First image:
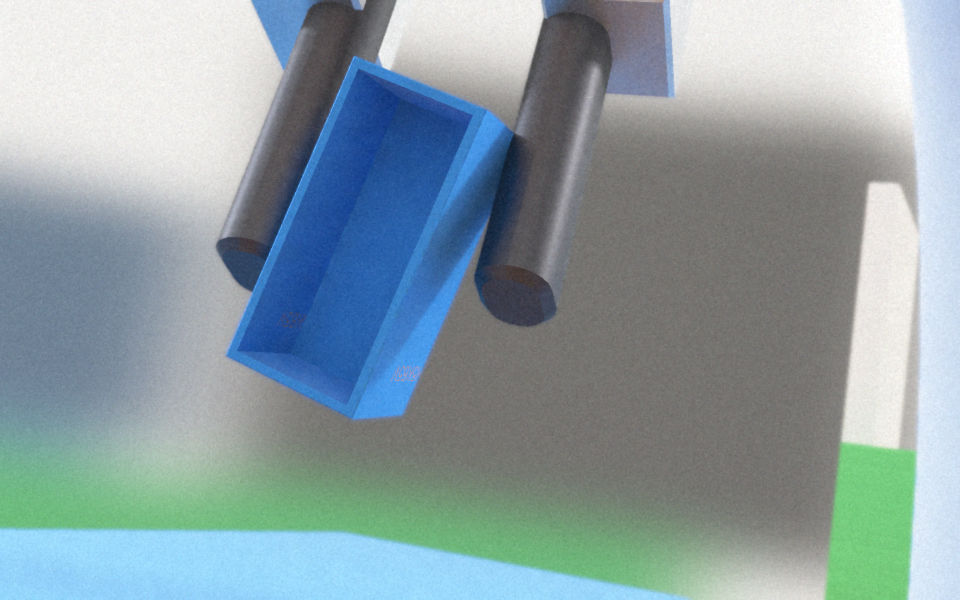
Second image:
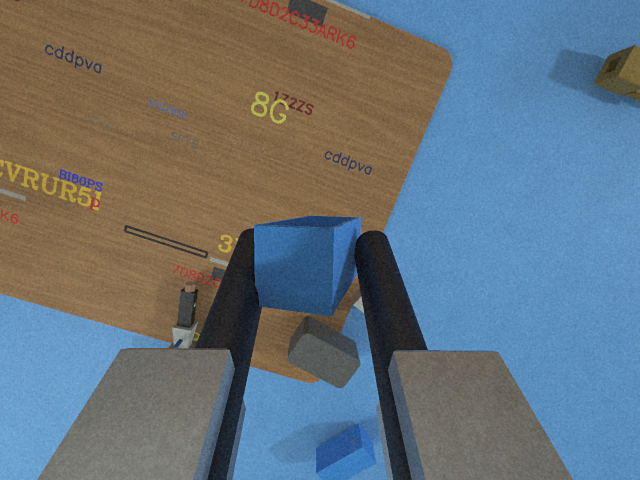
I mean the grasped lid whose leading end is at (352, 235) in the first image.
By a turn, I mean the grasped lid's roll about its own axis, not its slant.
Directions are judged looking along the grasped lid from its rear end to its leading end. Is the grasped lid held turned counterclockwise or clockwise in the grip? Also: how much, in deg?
17 degrees counterclockwise
